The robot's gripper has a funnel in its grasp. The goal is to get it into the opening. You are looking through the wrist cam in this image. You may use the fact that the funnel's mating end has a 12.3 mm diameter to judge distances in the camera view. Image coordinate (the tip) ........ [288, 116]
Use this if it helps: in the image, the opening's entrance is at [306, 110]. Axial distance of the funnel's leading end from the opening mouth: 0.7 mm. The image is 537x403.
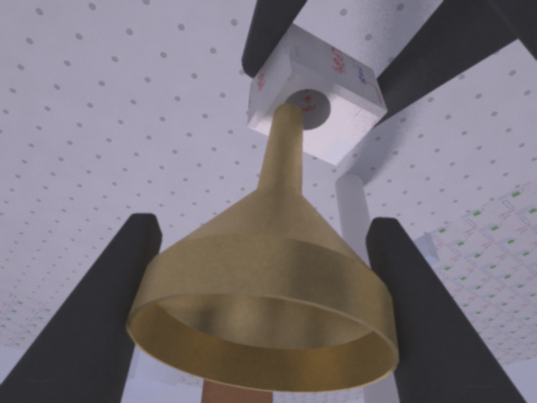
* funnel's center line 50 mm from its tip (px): [273, 240]
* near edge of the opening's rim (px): [305, 89]

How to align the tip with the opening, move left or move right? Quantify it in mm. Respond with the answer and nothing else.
right, 6 mm

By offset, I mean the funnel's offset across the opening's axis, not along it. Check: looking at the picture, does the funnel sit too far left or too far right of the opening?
Too far left
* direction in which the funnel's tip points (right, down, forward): [0.11, -0.75, 0.65]
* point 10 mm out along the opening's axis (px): [308, 129]
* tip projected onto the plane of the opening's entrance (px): [288, 114]

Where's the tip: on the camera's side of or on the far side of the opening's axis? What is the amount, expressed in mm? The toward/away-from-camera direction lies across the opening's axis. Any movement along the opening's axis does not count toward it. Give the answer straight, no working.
far side, 1 mm

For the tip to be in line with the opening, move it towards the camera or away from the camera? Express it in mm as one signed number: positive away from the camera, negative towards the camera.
-1

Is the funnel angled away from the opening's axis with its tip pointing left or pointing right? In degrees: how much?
right, 6 degrees

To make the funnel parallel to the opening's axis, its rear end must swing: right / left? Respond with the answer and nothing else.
right
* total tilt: 6 degrees
